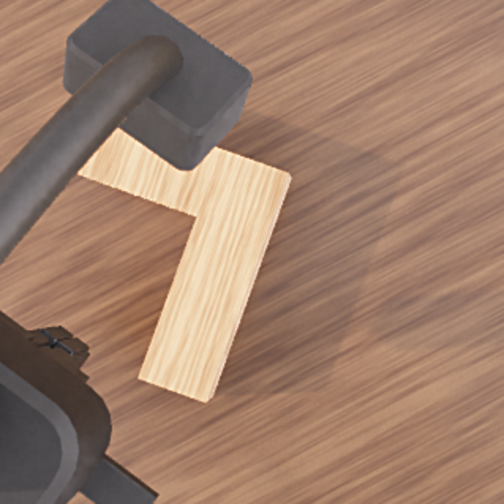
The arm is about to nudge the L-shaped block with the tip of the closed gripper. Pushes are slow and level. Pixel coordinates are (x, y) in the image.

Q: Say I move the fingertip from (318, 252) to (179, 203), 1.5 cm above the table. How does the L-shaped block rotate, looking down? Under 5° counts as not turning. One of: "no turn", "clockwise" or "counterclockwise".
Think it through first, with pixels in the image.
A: In the image, it goes mostly left.
The center of mass is at (195, 236).
The push's line passes above the center of mass.
Pushing left, above the center of mass, turns it counterclockwise.
Answer: counterclockwise
